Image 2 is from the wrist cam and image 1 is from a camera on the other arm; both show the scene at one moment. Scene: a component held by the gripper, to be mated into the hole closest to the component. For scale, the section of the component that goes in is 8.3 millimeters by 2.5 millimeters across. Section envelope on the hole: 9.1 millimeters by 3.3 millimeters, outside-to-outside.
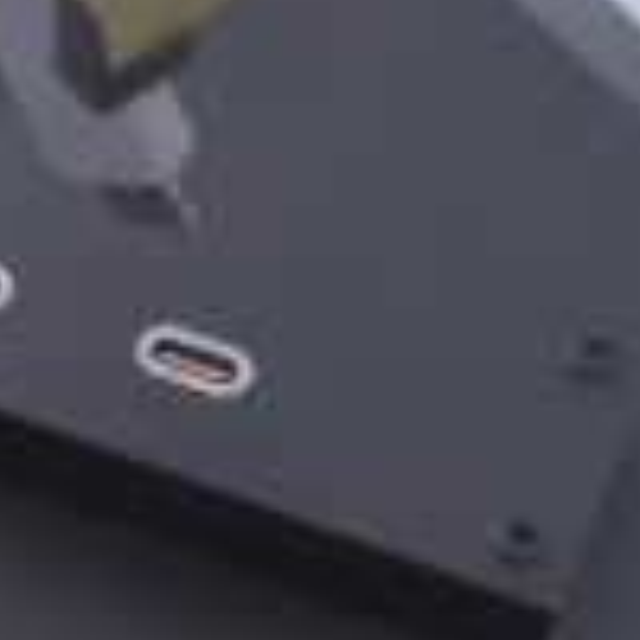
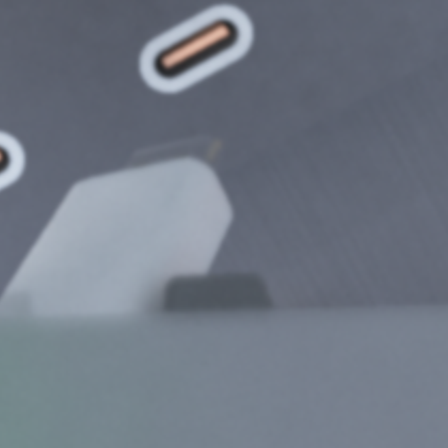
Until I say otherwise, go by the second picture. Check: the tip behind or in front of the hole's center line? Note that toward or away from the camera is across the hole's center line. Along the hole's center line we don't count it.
behind
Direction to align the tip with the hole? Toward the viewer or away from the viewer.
toward
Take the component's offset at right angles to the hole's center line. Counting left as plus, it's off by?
4 mm
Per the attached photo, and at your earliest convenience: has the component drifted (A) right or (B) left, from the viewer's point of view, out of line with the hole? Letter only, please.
B
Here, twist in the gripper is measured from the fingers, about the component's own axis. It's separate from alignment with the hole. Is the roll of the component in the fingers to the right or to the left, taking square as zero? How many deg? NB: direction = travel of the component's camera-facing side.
26° left
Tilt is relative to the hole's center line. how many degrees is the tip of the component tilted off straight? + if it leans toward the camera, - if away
+6°
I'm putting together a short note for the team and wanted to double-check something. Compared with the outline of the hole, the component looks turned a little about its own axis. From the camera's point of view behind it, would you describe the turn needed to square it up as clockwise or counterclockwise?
Counterclockwise
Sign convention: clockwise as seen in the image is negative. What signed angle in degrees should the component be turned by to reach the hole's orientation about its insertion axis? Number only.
5
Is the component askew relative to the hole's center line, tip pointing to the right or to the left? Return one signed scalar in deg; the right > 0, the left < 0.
25
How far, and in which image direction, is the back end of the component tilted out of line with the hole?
25° to the left
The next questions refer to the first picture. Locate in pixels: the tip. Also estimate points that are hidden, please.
(156, 215)
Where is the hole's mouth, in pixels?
(194, 361)
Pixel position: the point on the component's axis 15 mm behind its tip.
(90, 87)
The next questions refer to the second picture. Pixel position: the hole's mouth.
(196, 48)
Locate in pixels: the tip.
(178, 153)
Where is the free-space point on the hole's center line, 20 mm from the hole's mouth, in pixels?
(222, 117)
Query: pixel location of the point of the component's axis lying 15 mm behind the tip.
(117, 263)
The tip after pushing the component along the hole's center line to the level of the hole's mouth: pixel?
(158, 78)
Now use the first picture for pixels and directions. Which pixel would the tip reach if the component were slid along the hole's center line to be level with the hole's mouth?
(147, 351)
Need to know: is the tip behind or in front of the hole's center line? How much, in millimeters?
1 mm behind
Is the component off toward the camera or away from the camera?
away from the camera
